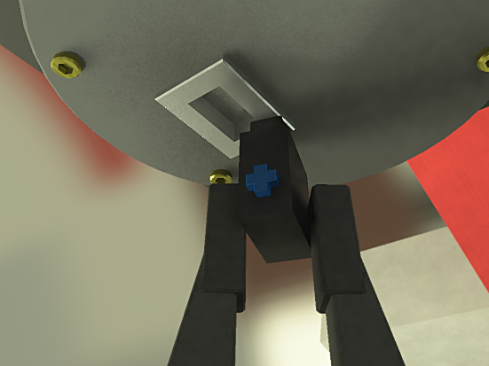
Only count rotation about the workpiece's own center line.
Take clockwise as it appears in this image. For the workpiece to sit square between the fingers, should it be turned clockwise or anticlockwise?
clockwise
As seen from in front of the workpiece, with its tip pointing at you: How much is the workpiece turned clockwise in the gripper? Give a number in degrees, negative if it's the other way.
18
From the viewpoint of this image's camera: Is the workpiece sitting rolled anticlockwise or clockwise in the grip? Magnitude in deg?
18° anticlockwise
